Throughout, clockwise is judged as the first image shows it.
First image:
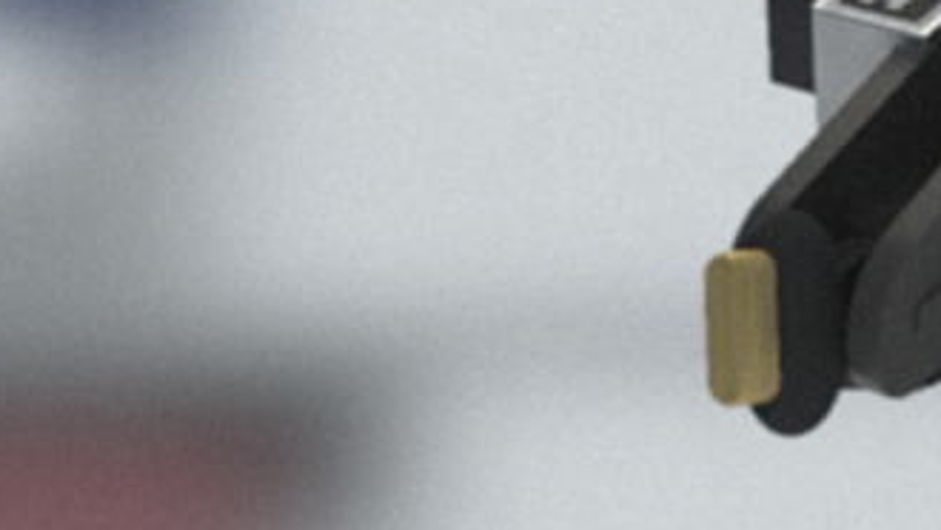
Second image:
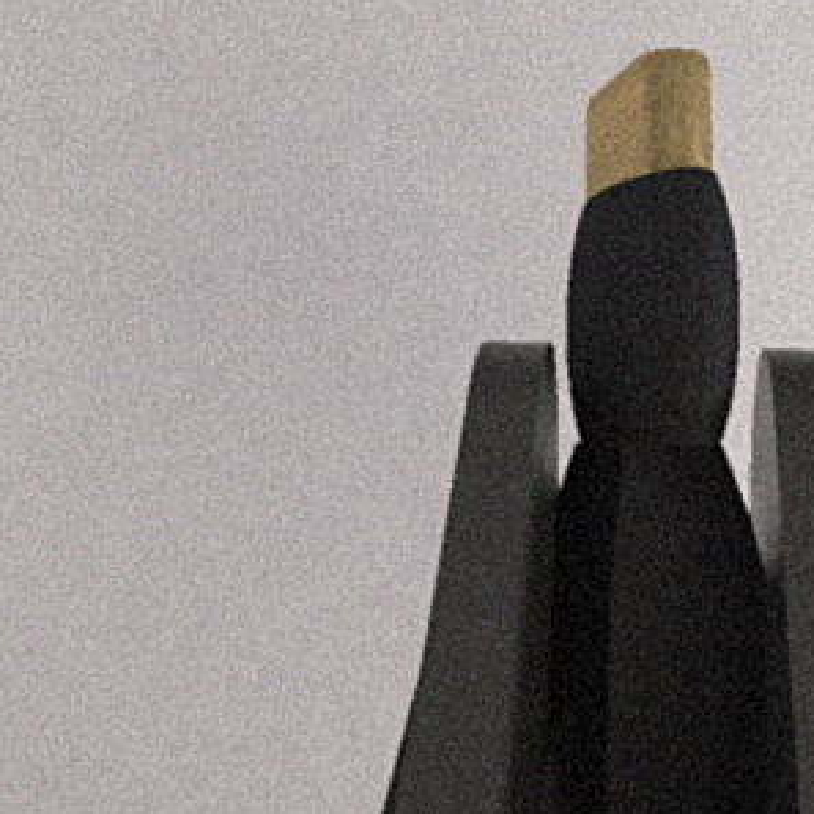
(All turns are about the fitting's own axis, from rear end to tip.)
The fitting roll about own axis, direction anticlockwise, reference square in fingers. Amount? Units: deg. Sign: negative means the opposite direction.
+19
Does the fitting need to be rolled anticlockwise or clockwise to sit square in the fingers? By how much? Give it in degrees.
Clockwise, 19 deg
